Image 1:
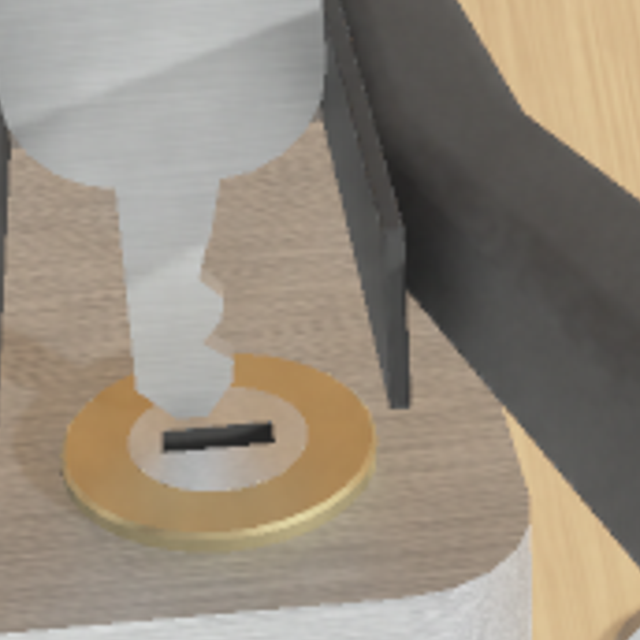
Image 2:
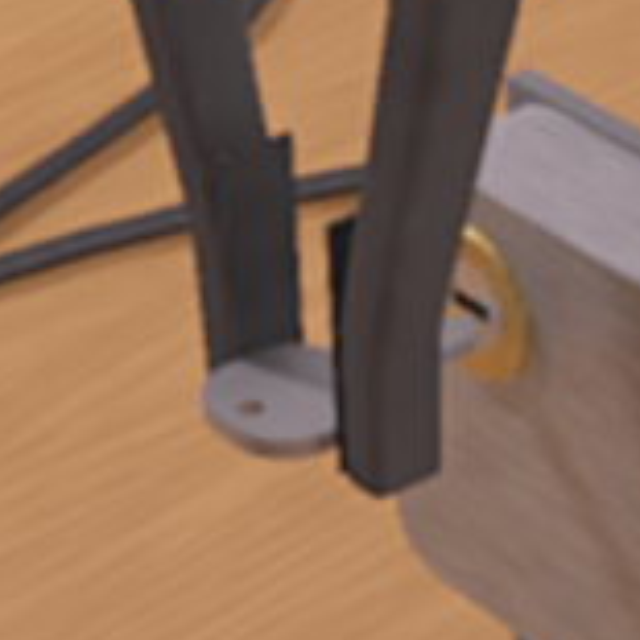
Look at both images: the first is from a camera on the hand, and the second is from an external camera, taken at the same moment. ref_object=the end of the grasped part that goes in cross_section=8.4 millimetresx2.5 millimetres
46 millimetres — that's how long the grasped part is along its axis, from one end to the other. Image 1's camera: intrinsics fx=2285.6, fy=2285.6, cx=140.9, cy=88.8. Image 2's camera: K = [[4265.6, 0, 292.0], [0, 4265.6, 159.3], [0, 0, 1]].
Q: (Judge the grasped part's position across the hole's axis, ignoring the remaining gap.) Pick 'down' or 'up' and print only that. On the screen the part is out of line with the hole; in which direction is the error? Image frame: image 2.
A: down
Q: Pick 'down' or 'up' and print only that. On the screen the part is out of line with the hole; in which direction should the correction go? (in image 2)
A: up
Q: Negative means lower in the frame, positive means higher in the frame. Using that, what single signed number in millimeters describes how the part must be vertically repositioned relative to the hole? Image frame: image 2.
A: +3.1 mm
